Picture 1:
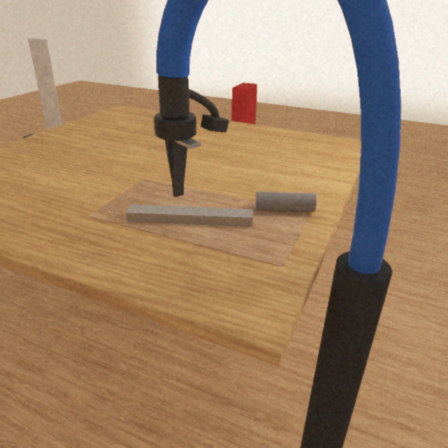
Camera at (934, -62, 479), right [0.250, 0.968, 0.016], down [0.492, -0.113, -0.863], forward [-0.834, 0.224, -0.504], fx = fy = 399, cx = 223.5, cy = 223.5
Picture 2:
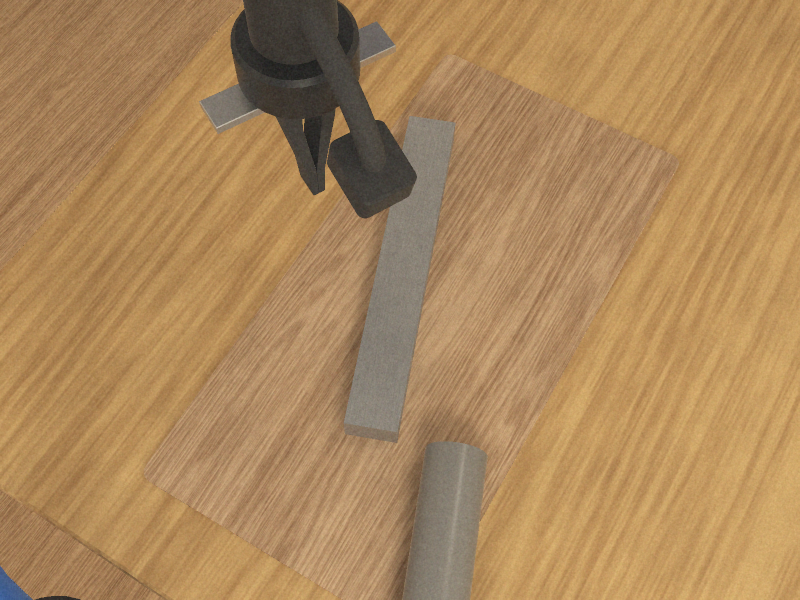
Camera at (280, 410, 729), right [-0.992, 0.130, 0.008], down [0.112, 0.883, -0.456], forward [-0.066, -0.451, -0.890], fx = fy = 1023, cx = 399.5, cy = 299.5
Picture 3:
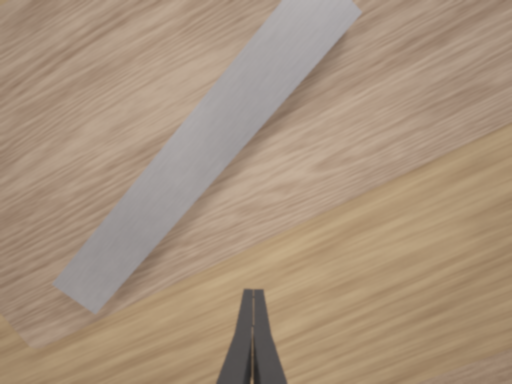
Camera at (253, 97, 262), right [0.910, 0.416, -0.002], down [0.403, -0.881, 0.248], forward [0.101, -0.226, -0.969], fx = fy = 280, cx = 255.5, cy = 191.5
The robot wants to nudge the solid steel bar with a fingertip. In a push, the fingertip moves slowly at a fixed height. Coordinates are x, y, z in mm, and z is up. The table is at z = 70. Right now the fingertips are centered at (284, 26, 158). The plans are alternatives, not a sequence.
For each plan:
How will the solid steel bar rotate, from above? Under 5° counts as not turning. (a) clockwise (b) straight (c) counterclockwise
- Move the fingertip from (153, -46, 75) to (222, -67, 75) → c
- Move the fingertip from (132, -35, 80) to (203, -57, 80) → c
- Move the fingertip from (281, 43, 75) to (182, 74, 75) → c
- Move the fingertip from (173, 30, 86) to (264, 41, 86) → c
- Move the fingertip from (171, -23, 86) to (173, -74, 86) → b
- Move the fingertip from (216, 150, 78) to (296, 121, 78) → a
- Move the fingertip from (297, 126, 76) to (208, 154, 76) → c
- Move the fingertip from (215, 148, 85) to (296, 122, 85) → a
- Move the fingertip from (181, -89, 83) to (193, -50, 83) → b
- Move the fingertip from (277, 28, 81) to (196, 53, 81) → a
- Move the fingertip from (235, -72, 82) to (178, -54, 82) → a
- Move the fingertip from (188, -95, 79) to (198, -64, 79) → b
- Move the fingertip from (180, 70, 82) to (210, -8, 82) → c
